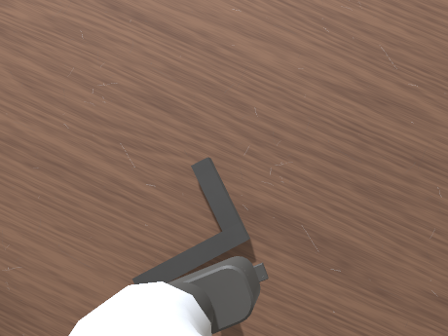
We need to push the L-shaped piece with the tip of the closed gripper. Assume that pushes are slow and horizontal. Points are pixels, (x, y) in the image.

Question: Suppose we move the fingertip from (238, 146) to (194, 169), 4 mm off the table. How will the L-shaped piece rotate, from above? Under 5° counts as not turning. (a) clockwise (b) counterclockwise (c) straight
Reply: b
